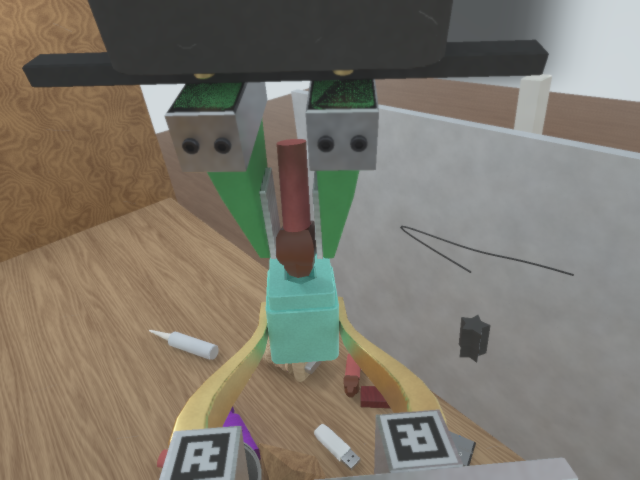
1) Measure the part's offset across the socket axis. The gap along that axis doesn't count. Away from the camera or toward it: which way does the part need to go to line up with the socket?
away
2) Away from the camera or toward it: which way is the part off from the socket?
toward
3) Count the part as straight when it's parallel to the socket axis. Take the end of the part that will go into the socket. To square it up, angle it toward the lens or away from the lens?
Away from the lens
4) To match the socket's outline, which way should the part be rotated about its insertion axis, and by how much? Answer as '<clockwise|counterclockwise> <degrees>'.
counterclockwise 12
